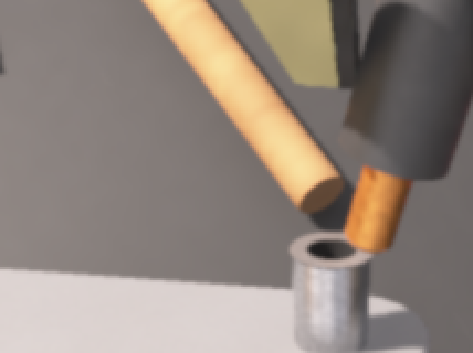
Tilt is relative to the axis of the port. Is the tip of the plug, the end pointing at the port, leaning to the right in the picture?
No

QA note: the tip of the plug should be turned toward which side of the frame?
Right

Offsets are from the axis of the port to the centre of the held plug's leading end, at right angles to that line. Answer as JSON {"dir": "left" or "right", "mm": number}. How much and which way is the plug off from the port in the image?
{"dir": "right", "mm": 4.0}

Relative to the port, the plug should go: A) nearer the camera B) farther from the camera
B

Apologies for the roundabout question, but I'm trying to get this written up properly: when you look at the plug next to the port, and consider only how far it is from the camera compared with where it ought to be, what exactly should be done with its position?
Move it farther from the camera

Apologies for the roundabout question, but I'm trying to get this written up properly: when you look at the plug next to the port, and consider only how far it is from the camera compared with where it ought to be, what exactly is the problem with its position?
It's too close to the camera
